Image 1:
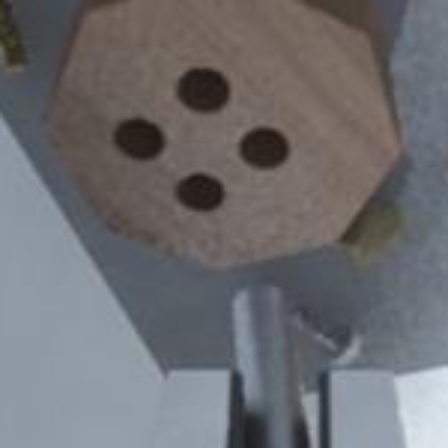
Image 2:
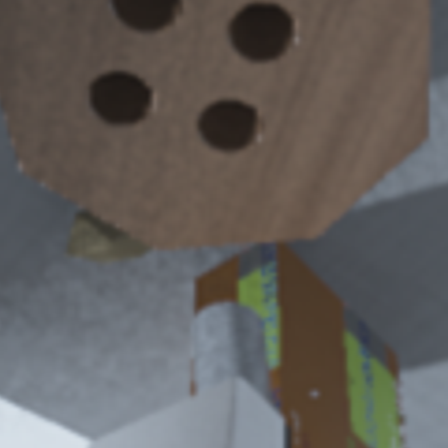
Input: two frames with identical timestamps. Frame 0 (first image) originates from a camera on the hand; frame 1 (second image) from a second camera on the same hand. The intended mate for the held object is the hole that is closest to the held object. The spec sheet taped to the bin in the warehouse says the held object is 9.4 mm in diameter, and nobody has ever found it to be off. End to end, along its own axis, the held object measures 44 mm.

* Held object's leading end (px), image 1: (261, 305)
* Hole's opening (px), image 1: (264, 149)
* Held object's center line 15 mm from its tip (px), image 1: (269, 372)
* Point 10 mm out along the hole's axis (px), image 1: (263, 182)
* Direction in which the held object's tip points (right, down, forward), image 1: [-0.11, -0.73, 0.68]
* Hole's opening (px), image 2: (230, 126)
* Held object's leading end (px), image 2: (227, 327)
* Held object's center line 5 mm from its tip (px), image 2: (230, 356)
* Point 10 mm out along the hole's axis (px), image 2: (229, 168)
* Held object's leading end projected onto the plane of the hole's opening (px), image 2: (229, 127)
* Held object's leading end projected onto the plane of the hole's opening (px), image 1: (264, 149)
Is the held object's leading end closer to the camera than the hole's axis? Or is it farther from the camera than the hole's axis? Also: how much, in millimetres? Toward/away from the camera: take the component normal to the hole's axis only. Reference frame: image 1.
0.1 mm farther
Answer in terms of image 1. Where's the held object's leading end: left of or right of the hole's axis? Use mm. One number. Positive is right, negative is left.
0.0
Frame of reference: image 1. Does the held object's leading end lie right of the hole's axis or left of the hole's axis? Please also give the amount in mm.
0.0 mm
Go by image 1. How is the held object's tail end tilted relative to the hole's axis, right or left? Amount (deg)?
5° right
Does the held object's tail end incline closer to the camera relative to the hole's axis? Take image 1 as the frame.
Yes
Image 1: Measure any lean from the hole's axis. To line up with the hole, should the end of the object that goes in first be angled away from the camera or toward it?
toward
